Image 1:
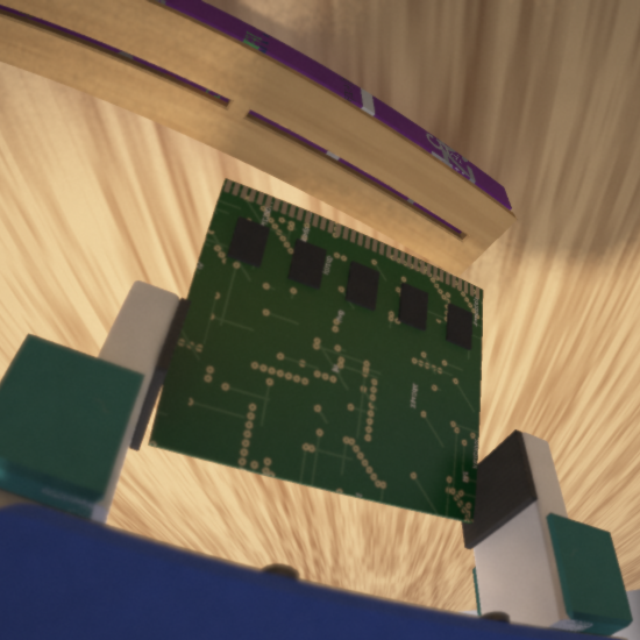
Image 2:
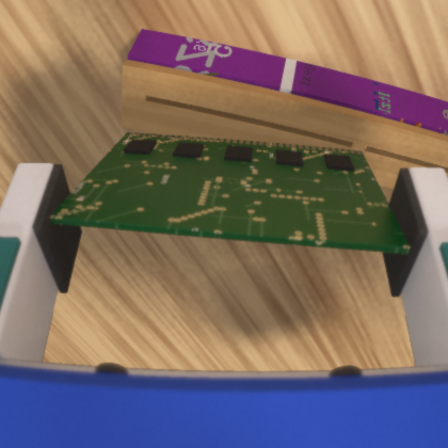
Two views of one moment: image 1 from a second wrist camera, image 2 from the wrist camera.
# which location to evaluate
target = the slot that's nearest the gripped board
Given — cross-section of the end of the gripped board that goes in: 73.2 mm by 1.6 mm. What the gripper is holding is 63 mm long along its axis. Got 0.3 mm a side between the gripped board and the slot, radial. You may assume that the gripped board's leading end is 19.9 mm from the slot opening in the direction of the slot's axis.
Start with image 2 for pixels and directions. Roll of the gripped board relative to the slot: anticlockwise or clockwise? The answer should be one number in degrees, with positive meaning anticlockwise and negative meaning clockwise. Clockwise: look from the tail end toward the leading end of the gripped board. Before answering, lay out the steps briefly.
Across its leading end, its midline runs from (131, 134) to (356, 152)
Matched to the slot, that would run from (132, 120) to (353, 167)
So it's rolled about 8° anticlockwise
Final answer: +8
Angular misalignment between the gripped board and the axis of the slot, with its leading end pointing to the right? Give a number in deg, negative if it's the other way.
-1
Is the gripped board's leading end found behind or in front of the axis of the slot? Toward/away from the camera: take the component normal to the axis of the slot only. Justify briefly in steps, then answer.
Image 2: leading end at (243, 142), slot at (248, 121)
Image 1: leading end at (364, 236), slot at (368, 179)
Let g be the gap along the axis, d the offset away from image 2's camera, and s the offset to the right in image 2
s ≈ 0.1 mm
In image 2 it looks 6.7 mm out along the axis: 0.59 g + 0.8 d = 6.7
In image 1 it looks 13.2 mm out along the axis: 0.51 g - 0.5 d - 0.7 s = 13.2
Solving: g = 19.9 mm, d = -6.3 mm
Final answer: in front
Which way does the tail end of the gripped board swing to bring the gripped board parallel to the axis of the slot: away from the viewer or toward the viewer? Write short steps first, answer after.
Leading end at (243, 142)
50 mm back along its center line: (231, 209)
If it were straight, that would be at (211, 270)
The difference has a component of 52.4 px toward the viewer
At about 2.81 px/mm, that's 52.4 / 2.81 = 18.6 mm
Its tail end leans asin(18.6 / 50) = 22° that way, so its leading end points away from the viewer
Final answer: away
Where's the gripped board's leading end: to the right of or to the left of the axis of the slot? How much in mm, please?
right, 0.1 mm
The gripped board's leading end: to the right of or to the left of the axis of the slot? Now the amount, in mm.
right, 0.1 mm
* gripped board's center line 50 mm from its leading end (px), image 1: (338, 429)
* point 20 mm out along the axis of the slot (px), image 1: (381, 218)
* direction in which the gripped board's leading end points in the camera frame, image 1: [0.13, -0.93, 0.34]
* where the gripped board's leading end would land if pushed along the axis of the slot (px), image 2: (252, 106)
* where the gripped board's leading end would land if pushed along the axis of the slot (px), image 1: (353, 195)
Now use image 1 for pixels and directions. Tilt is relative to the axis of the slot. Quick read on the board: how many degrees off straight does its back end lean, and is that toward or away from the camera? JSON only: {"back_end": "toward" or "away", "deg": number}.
{"back_end": "away", "deg": 13}
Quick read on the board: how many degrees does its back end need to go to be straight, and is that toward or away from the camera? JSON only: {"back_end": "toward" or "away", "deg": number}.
{"back_end": "toward", "deg": 13}
